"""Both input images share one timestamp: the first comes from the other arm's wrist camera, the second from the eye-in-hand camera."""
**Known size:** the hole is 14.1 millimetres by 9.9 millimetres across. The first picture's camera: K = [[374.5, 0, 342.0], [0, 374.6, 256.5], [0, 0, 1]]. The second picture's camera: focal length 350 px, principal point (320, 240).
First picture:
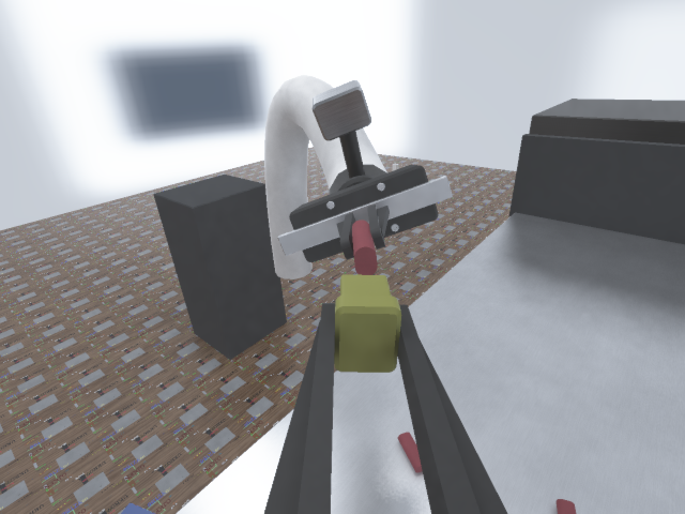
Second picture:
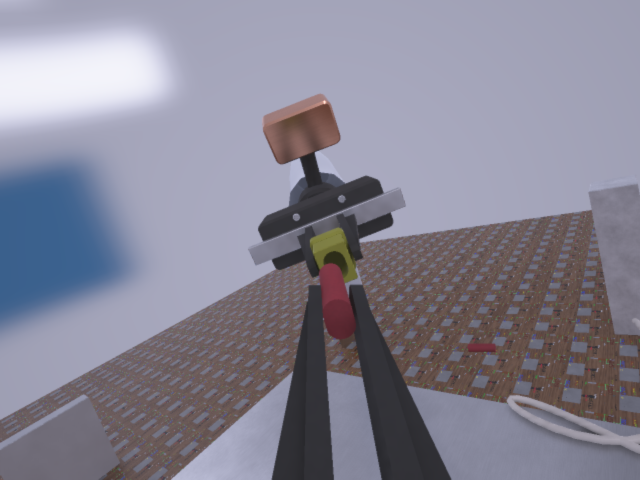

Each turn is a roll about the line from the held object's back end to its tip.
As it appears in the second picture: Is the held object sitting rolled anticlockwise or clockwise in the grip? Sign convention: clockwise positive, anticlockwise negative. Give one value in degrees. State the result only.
-15
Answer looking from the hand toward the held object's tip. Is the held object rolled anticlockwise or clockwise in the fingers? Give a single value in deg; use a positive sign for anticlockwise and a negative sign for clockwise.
15
